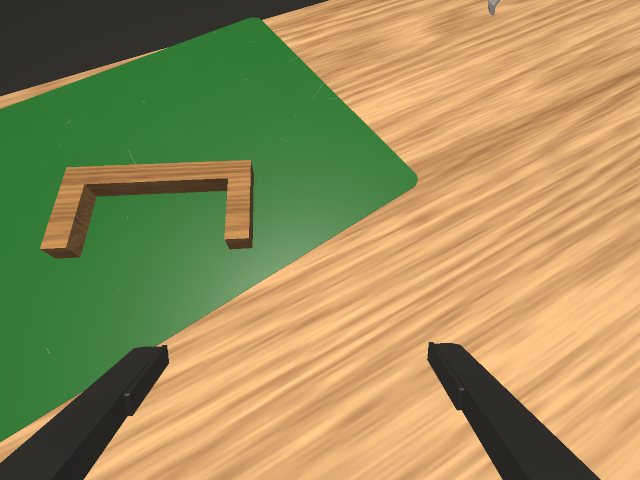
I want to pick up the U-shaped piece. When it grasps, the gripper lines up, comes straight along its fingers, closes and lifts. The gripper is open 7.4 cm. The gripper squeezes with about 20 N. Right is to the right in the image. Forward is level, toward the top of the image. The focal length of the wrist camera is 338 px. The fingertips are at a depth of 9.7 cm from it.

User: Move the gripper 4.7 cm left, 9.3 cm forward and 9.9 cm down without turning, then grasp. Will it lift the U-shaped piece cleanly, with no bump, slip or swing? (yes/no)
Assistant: yes

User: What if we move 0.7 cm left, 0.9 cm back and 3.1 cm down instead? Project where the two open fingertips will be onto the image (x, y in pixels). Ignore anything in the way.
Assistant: [177, 392] and [385, 389]

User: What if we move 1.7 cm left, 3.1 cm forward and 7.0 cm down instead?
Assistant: [199, 309] and [344, 308]

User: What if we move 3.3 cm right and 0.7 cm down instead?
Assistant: [286, 357] and [525, 354]
